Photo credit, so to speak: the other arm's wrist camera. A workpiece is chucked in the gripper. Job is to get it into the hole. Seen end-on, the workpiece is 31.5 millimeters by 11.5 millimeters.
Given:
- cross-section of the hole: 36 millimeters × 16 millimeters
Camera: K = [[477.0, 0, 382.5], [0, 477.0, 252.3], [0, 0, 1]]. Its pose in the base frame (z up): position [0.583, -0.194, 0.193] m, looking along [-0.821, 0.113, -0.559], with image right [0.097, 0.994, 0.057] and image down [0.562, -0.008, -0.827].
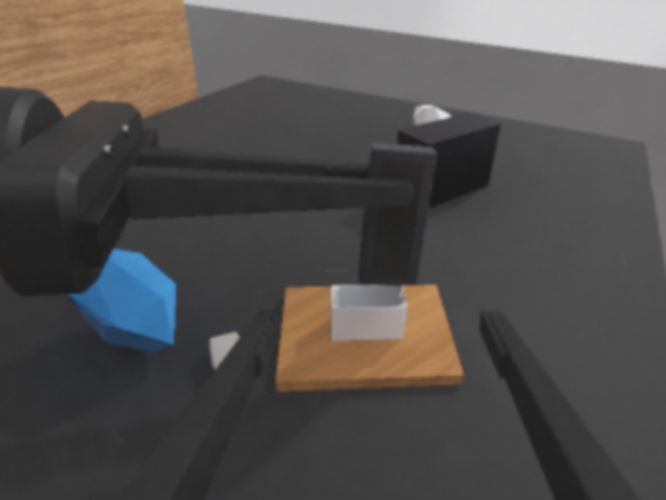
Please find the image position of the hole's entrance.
(368, 296)
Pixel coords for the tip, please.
(386, 280)
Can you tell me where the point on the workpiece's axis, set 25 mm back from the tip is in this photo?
(392, 239)
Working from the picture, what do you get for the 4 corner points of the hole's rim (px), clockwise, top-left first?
(334, 287), (399, 286), (403, 305), (334, 306)
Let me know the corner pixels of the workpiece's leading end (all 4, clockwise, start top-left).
(359, 275), (411, 277), (415, 286), (360, 284)
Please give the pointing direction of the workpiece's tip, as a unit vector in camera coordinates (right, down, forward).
[-0.11, 0.89, 0.44]
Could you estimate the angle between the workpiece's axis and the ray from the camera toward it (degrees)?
61
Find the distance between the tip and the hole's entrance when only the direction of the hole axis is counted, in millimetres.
5
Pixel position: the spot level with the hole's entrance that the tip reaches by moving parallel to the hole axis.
(386, 287)
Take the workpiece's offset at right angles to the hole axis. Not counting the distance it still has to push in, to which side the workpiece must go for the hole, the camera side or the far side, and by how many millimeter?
To the camera side, 8 mm.
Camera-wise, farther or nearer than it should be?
Farther
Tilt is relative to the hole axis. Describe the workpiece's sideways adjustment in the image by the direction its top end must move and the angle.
Left, 3°
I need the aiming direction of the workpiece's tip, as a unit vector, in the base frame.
[0.13, -0.06, -0.99]
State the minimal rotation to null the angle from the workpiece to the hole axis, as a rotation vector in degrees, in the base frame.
[4, 8, 0]
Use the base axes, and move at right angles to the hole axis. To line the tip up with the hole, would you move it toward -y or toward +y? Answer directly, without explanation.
-y
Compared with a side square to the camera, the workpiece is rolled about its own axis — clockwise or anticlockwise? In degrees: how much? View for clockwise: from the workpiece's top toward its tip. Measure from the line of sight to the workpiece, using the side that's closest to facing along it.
11 deg anticlockwise
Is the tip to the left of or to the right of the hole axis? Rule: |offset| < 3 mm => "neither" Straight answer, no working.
Right
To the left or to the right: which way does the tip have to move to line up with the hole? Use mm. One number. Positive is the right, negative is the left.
-10
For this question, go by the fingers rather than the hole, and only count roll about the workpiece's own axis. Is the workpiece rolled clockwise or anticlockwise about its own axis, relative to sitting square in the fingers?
Clockwise
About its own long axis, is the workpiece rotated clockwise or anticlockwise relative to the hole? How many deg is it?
1 deg anticlockwise
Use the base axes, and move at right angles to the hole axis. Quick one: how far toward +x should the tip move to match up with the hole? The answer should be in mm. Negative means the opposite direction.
7
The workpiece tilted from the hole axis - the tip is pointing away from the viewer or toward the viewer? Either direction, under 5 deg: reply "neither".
Toward
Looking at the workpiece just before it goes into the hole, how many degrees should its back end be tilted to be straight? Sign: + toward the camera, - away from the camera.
+8°
